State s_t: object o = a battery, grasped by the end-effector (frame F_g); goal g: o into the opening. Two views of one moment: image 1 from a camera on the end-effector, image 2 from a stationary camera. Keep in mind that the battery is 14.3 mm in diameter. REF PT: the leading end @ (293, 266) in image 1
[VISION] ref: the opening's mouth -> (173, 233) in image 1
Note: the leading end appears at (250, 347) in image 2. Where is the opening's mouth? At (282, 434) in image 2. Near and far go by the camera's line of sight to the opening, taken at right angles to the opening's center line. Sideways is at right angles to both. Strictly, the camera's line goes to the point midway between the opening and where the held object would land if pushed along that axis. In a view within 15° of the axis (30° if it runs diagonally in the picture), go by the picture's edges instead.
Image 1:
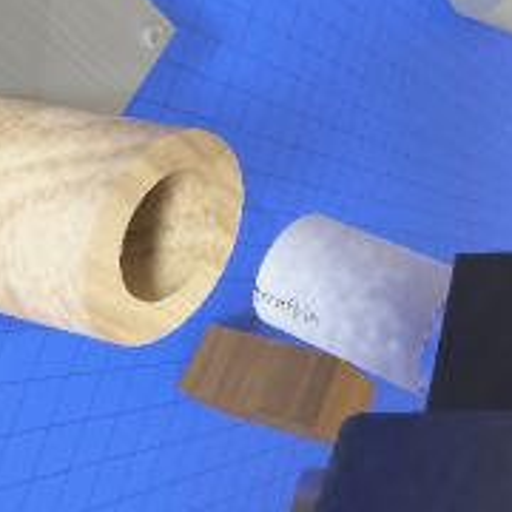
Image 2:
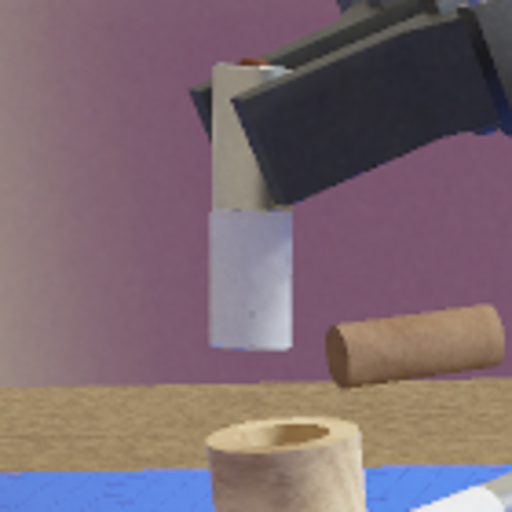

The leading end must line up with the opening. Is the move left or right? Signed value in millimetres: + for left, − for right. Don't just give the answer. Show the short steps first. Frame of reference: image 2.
Leading end at (250, 347), opening at (282, 434)
Gap along the axis ≈ 16.0 mm
Pushed straight in, it lands at (259, 433)
Its miss has a component of 23.6 px left
Scale that way ≈ 5.59 px/mm
Offset = 23.6 / 5.59 = 4.2 mm
So: -4.2
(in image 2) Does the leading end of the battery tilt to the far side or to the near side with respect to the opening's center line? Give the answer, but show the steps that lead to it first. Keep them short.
If it were straight, the battery would be seen about 79° from end-on
It's seen about 86° from end-on
Its back end leans 86 - 79 = 7° to the far side, so its leading end points to the near side
So: near side
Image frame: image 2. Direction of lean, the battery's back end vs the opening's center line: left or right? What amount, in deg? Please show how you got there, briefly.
Leading end at (250, 347)
50 mm back along its center line: (254, 67)
If it were straight, that would be at (220, 67)
The difference has a component of 33.7 px right
At about 5.8 px/mm, that's 33.7 / 5.8 = 5.8 mm
Its back end leans asin(5.8 / 50) = 7° that way, so its leading end points left
So: 7 degrees right
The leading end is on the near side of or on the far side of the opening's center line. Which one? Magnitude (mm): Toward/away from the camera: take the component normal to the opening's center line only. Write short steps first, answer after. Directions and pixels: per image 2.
Image 2: leading end at (250, 347), opening at (282, 434)
Image 1: leading end at (293, 266), opening at (173, 233)
Let g be the gap along the axis, d the offset away from image 2's camera, and s the offset to the right in image 2
s ≈ -4.2 mm
In image 2 it looks 16.2 mm out along the axis: 0.98 g + 0.22 d = 16.2
In image 1 it looks 0.9 mm across the axis (down is positive): 0.93 d + 0.36 s = 0.9
Solving: g = 15.9 mm, d = 2.6 mm
So: 2.6 mm to the far side
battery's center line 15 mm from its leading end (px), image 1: (385, 306)
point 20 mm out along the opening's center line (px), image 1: (303, 261)
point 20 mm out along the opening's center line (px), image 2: (271, 326)
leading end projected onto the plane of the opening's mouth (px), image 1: (193, 245)
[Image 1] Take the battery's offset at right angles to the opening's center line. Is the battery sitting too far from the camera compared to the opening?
Yes
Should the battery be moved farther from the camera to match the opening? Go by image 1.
No
